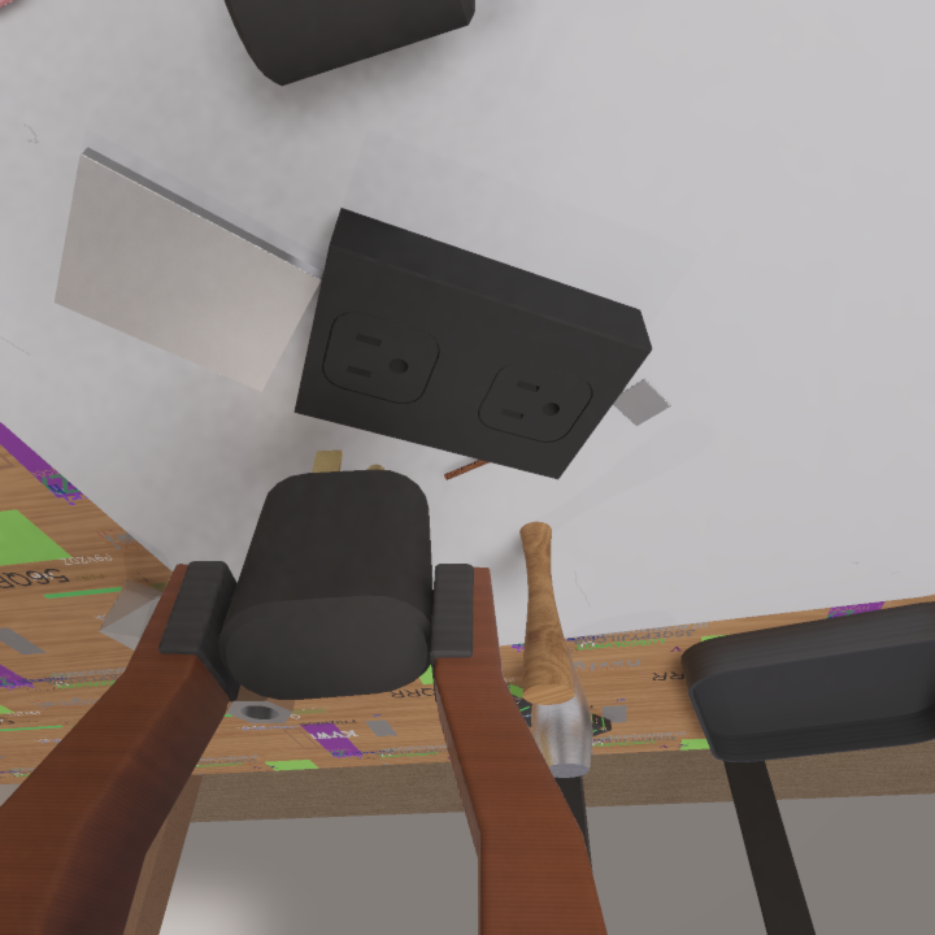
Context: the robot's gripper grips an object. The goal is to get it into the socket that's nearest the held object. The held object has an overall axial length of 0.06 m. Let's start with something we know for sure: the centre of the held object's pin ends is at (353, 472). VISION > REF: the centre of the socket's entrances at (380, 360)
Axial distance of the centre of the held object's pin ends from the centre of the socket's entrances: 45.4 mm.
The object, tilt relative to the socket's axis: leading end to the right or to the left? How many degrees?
Left, 1°
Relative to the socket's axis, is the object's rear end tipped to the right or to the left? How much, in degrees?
Right, 1°
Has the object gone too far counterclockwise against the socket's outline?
Yes
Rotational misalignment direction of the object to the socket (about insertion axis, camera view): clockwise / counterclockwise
counterclockwise
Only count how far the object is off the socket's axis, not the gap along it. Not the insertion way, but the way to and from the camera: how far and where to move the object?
0.8 mm closer to the camera
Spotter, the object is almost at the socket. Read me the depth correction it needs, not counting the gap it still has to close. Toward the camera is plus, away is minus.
+0.8 mm
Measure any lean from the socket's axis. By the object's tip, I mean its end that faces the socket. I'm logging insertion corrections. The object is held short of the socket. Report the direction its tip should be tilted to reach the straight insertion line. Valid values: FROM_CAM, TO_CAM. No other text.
TO_CAM
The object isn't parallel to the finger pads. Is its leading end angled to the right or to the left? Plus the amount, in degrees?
Left, 6°
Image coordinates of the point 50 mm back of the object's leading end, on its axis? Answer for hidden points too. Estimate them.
(334, 614)
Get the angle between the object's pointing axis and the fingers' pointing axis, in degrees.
18°
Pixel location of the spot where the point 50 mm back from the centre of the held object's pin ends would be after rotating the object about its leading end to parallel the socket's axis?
(320, 656)
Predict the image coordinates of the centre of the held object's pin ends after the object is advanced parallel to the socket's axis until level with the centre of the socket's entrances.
(373, 361)
